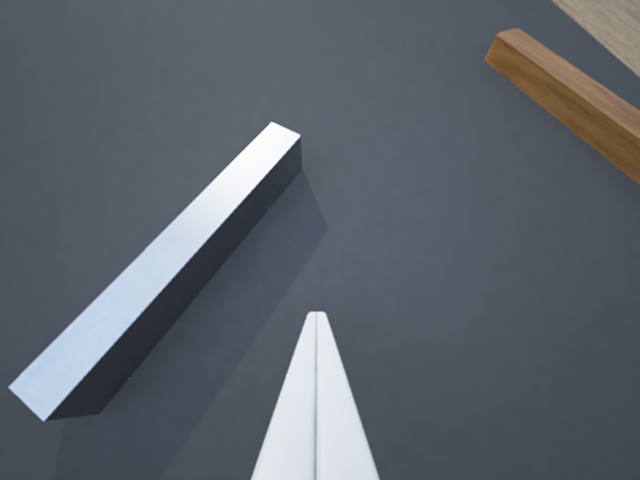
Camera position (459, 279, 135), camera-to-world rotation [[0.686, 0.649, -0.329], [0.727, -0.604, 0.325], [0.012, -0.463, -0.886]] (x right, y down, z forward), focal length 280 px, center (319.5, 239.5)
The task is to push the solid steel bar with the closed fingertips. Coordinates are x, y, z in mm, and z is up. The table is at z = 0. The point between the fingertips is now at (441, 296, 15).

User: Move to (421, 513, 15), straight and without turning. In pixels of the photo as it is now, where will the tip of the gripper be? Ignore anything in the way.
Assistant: (524, 81)

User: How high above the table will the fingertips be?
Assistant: 15 mm

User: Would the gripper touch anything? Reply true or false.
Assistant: false

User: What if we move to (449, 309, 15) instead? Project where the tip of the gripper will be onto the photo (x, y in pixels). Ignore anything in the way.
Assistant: (352, 312)

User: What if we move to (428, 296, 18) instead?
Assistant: (296, 294)

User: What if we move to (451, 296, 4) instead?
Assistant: (332, 339)

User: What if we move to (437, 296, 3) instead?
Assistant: (311, 317)
